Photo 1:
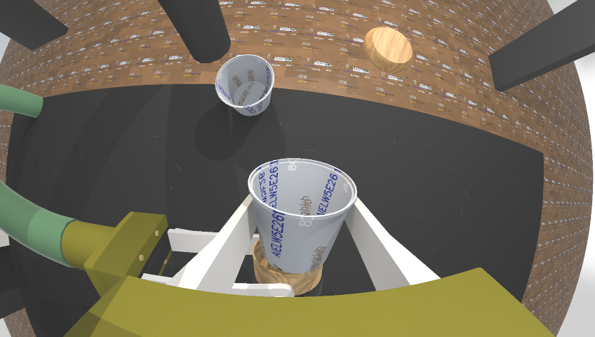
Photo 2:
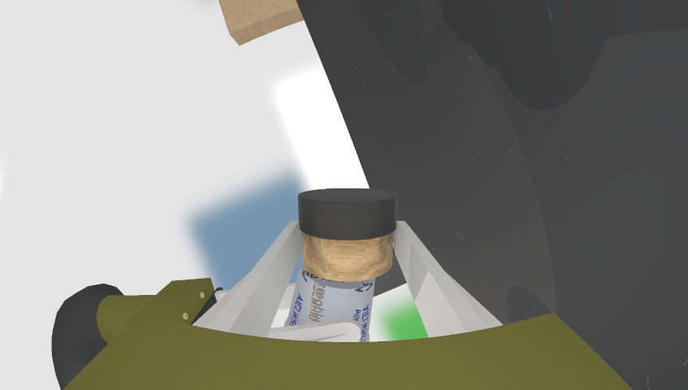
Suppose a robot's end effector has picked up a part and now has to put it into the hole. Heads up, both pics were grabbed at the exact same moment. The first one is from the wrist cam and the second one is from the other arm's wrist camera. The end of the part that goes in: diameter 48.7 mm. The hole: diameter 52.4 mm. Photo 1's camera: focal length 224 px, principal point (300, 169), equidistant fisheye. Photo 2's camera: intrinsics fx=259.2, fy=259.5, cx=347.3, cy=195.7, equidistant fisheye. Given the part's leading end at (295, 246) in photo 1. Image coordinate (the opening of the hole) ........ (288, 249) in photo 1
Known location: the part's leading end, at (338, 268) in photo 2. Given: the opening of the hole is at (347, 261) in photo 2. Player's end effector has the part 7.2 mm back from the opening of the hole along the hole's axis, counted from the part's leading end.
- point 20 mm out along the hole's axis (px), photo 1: (288, 228)
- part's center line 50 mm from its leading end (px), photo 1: (302, 189)
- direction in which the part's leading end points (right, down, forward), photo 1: [-0.10, 0.88, 0.46]
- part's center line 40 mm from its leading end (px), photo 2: (329, 316)
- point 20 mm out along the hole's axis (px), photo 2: (347, 289)
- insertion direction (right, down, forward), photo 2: [0.00, -0.99, -0.15]
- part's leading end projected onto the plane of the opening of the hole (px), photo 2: (338, 258)
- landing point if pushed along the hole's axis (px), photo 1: (294, 254)

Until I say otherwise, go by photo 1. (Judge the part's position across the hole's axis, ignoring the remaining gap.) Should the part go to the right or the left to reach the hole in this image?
The left

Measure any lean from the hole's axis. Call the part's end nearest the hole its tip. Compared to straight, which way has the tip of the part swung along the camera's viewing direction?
Away from the camera

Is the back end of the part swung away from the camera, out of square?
No

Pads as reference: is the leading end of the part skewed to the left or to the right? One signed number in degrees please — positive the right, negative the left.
-7

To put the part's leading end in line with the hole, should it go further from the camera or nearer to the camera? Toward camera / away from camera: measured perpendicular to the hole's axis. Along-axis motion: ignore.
further

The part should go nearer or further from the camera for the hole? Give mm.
Further, 5.4 mm.

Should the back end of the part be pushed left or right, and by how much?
Left, 4°

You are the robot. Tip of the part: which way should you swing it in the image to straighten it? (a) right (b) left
a

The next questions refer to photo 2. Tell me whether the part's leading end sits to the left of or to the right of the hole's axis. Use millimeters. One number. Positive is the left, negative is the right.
5.9

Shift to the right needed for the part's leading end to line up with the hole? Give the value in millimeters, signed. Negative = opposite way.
5.9
